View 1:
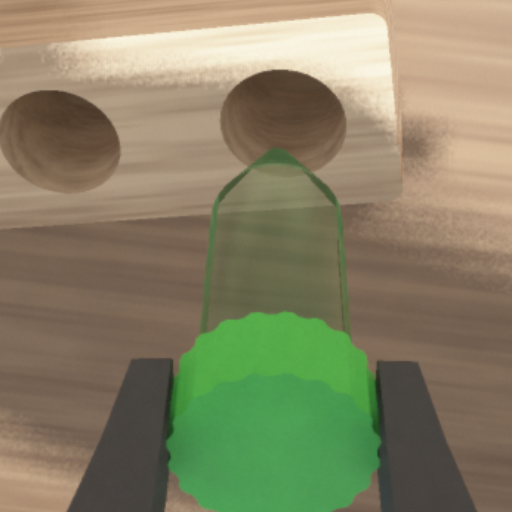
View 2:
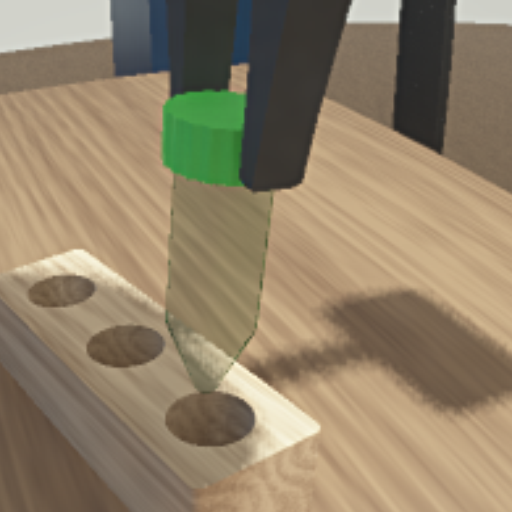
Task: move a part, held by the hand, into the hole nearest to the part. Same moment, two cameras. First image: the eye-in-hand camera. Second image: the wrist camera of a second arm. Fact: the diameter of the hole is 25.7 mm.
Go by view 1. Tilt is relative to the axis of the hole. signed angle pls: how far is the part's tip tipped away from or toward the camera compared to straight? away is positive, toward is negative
+4°
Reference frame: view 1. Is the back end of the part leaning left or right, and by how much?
Right, 4°
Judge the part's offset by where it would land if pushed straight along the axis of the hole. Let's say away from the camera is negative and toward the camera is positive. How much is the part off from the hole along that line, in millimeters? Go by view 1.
-1.4 mm
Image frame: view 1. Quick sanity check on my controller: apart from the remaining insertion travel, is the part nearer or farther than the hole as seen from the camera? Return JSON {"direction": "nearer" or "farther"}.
{"direction": "farther"}
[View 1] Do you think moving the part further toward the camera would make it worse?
No
